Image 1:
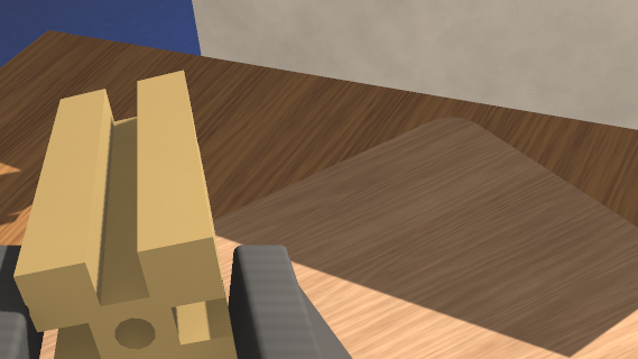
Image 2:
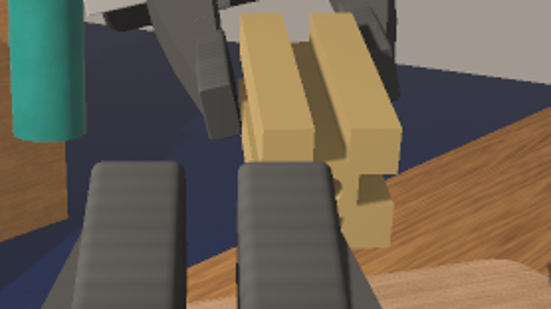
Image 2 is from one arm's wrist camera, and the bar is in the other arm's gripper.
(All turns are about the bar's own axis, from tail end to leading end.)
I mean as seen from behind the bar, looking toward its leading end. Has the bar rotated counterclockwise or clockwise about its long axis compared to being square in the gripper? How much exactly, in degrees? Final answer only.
counterclockwise, 13.4 degrees
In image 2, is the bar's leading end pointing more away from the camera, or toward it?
toward
